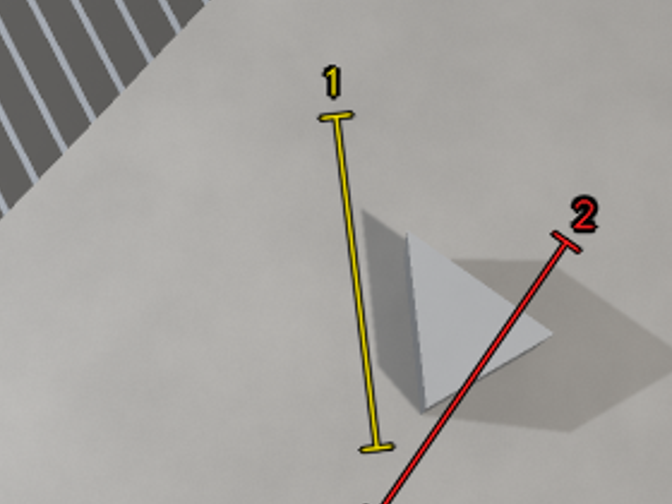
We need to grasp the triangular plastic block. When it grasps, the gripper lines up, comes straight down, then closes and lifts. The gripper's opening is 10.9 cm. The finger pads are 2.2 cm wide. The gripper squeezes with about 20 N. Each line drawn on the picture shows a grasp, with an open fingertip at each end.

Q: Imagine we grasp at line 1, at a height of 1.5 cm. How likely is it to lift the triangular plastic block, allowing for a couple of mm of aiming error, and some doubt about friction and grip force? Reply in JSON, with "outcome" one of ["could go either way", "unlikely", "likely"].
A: {"outcome": "unlikely"}
